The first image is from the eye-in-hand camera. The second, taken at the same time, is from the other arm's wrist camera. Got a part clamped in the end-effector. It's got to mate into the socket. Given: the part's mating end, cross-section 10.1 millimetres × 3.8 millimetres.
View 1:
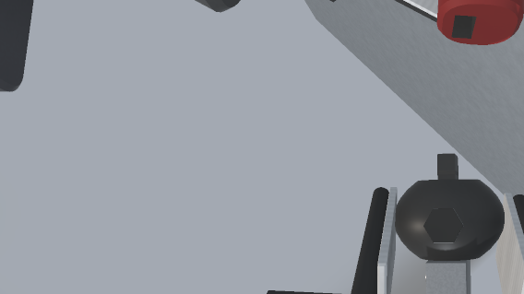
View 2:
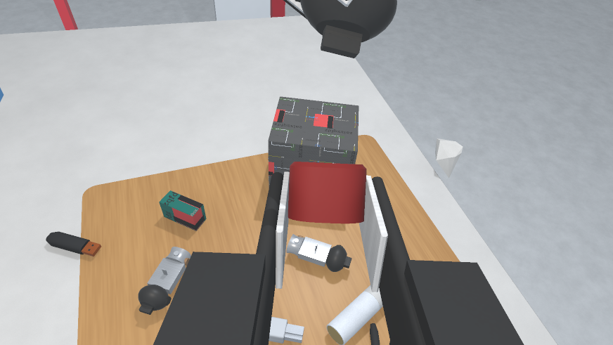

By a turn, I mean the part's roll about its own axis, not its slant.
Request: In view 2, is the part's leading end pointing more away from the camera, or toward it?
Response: Toward
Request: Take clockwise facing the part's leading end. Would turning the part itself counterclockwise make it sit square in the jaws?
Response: Yes
